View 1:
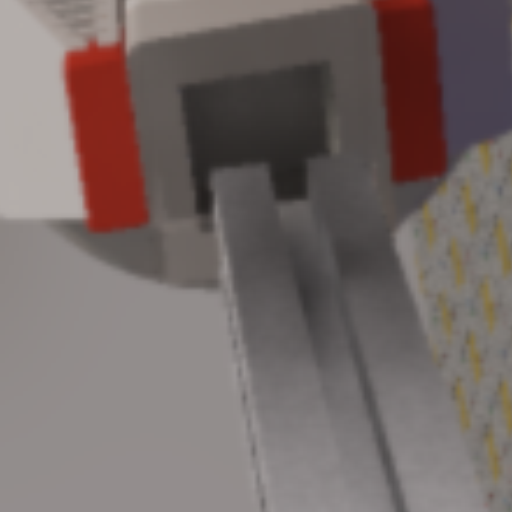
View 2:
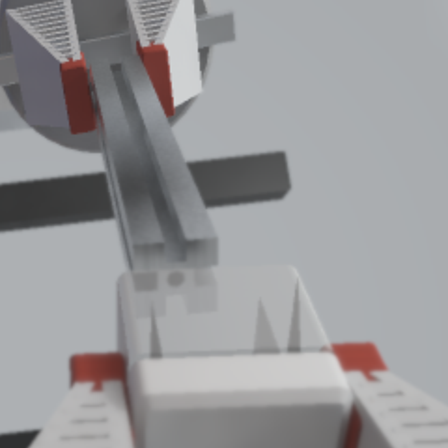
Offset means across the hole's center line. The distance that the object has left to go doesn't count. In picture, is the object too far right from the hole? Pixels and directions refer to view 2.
No
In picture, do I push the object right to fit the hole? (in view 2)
Yes
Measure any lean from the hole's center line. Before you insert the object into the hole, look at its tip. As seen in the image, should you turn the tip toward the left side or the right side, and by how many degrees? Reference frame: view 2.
The left side, 2 degrees
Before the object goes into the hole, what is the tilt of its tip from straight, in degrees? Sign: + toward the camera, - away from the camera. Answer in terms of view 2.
+4°
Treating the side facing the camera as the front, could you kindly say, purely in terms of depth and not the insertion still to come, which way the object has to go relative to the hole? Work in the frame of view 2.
Toward the front
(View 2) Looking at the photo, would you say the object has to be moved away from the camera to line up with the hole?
No
